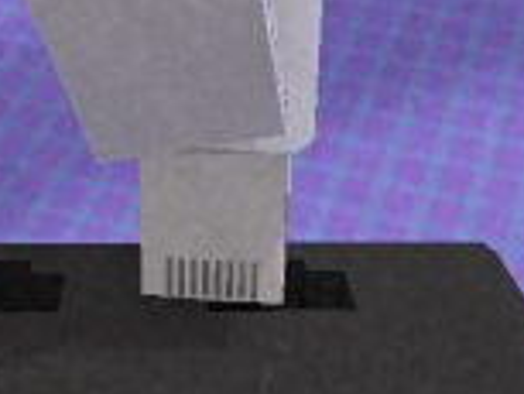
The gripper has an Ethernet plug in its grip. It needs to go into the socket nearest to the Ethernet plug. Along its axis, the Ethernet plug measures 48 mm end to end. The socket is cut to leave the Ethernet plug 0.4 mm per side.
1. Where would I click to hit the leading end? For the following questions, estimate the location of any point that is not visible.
[215, 280]
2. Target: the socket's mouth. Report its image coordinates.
[278, 289]
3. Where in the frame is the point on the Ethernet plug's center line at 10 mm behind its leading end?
[216, 175]
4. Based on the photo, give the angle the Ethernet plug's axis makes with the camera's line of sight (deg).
58.0
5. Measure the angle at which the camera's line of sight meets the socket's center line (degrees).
62.2
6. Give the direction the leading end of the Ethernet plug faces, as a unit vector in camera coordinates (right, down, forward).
[0.00, 0.89, 0.45]
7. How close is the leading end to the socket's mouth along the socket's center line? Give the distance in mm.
0.8 mm
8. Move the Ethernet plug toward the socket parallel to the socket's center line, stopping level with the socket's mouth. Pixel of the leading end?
[215, 288]
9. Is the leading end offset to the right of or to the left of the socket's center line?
left
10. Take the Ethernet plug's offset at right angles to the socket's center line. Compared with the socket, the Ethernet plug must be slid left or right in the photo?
Right
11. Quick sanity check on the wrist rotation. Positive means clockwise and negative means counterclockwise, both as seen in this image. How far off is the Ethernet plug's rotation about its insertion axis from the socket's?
7.8°
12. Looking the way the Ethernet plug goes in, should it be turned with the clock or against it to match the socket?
Against it
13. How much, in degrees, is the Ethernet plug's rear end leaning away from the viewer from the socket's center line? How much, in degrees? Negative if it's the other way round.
-4.6
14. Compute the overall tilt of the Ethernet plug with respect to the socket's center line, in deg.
4.6
